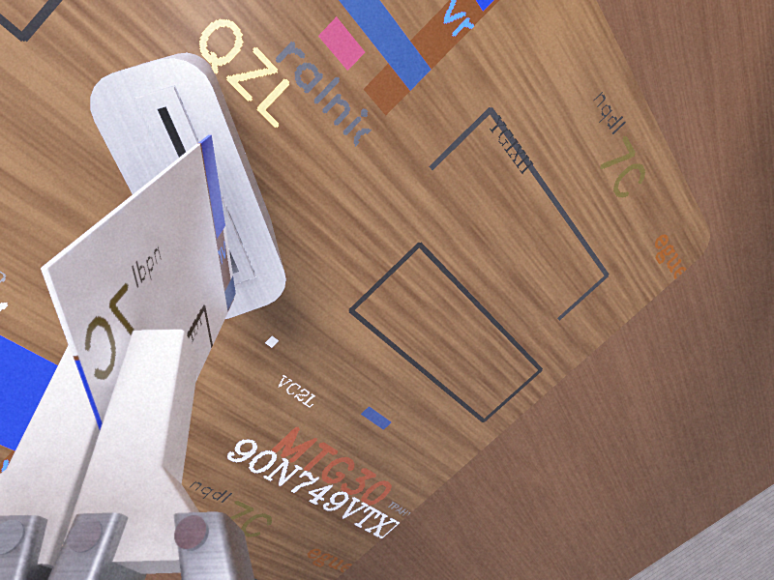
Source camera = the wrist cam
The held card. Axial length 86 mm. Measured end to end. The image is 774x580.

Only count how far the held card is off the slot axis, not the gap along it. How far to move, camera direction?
5.8 mm toward the camera.
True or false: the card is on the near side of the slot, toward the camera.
False
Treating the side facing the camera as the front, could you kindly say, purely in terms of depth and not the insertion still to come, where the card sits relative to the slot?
Behind it
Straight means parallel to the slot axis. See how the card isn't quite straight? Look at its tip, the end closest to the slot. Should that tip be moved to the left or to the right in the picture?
Left
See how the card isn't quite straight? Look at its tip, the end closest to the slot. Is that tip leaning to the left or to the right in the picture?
Right
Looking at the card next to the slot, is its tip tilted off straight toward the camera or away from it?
Its tip is tilted off toward the camera.
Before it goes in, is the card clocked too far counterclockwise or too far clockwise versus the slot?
clockwise
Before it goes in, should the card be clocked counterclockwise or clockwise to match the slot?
counterclockwise
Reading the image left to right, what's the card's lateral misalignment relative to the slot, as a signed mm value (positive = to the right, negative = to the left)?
+7.0 mm
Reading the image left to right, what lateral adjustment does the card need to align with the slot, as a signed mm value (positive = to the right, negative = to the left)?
-7.0 mm
